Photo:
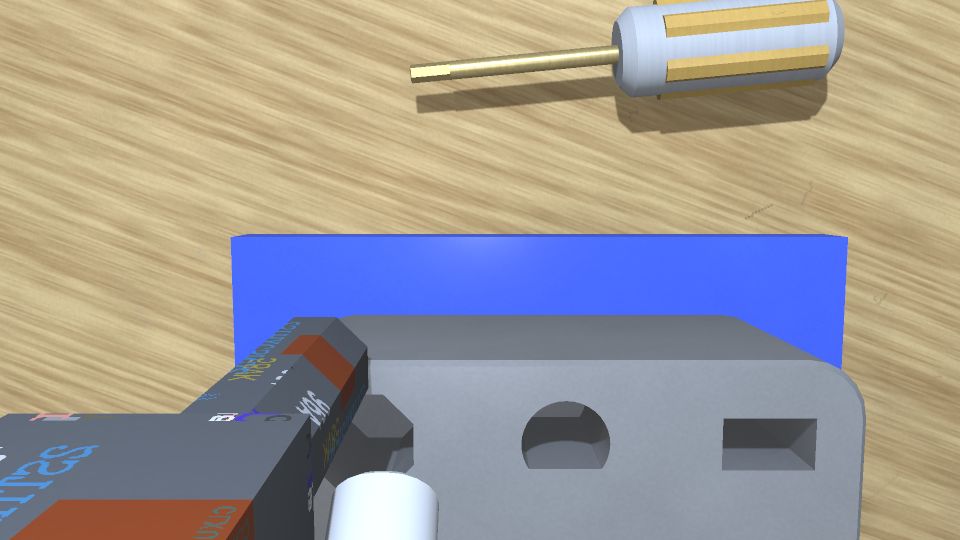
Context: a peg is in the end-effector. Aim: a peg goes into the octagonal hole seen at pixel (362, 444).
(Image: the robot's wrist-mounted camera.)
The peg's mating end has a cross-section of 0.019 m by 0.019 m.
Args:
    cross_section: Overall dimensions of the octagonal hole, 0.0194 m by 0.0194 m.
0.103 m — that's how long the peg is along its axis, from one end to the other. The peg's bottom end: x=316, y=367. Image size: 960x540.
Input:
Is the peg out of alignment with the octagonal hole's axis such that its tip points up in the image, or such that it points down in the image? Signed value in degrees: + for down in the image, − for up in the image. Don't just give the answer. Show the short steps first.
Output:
Tip at x=316, y=367
50 mm back along its center line: x=236, y=468
If it were straight, that would be at x=236, y=453
The difference has a component of 15.1 px down in the image
At about 7.77 px/mm, that's 15.1 / 7.77 = 1.9 mm
Its back end leans asin(1.9 / 50) = 2° that way, so its tip points up in the image
Final answer: -2

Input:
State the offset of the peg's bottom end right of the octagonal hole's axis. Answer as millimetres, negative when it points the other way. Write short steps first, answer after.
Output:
Tip at x=316, y=367, octagonal hole at x=362, y=444
Gap along the axis ≈ 1.4 mm
Pushed straight in, it lands at x=318, y=365
Its miss has a component of 42.4 px left
Scale that way ≈ 5.31 px/mm
Offset = 42.4 / 5.31 = 8.0 mm
Final answer: -8.0

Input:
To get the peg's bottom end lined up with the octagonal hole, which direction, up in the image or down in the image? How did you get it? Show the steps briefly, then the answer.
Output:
Tip at x=316, y=367, octagonal hole at x=362, y=444
Gap along the axis ≈ 1.4 mm
Pushed straight in, it lands at x=318, y=365
Its miss has a component of 78.7 px up in the image
Scale that way ≈ 5.19 px/mm
Offset = 78.7 / 5.19 = 15.2 mm
Final answer: down
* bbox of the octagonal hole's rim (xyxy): [310, 394, 413, 494]
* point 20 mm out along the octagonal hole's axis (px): x=344, y=482
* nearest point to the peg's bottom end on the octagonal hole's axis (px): x=361, y=446
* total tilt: 2°
